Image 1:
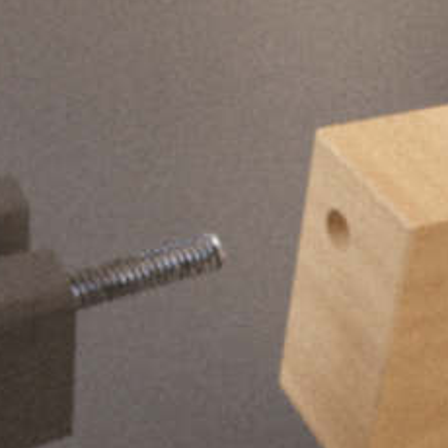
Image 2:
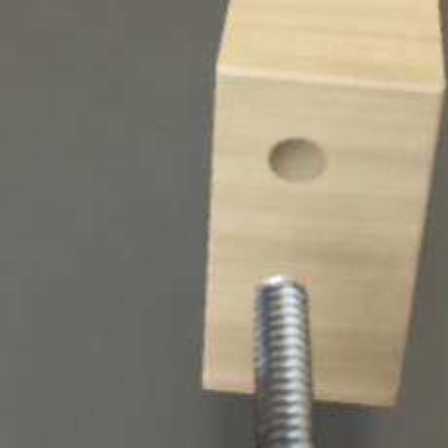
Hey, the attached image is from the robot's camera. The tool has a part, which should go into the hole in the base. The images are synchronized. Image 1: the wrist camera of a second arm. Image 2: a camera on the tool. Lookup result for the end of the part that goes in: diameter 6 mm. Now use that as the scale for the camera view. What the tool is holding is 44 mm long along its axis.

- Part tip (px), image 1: (214, 250)
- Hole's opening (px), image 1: (338, 231)
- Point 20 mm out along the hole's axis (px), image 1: (231, 254)
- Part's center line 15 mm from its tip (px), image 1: (132, 275)
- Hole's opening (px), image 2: (297, 160)
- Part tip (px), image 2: (280, 293)
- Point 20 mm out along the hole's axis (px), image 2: (286, 280)
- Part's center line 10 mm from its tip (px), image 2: (283, 369)
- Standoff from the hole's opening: 23 mm
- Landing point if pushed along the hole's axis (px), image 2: (294, 154)
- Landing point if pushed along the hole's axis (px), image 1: (337, 224)

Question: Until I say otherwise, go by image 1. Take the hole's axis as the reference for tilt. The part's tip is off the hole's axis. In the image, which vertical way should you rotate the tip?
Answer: Down

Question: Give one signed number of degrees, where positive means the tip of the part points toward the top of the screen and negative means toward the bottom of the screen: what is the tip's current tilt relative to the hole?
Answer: 3

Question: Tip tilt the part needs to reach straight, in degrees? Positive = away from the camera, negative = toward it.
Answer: -4°

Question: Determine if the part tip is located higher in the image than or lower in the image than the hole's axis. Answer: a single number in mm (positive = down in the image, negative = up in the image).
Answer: -1

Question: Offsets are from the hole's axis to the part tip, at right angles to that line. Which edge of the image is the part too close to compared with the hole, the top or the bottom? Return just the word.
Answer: top

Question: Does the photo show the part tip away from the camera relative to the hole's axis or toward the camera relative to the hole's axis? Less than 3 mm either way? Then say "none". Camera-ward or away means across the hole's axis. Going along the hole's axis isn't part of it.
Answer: none
